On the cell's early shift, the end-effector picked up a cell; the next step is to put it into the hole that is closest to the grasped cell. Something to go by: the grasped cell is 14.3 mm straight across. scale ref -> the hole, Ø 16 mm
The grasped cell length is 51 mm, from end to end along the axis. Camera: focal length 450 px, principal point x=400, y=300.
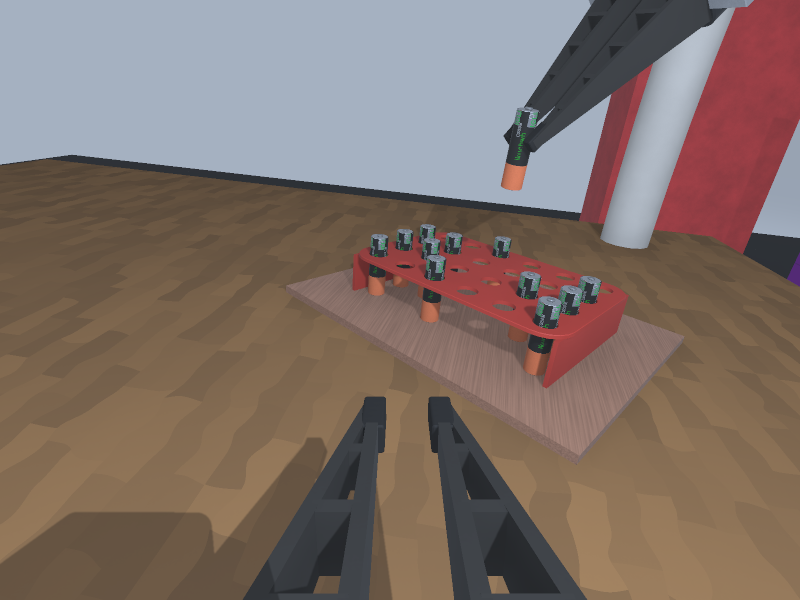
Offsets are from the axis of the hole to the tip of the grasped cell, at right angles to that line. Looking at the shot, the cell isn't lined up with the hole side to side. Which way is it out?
Right
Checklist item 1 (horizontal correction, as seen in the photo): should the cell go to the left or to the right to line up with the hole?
Left
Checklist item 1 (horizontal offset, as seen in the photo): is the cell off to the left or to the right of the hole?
Right
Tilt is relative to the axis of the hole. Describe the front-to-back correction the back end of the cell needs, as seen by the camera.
Leaning away from the camera
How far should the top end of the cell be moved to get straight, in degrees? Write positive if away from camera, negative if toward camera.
+7°
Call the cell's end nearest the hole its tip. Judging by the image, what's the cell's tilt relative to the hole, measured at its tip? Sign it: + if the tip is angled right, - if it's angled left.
-2°
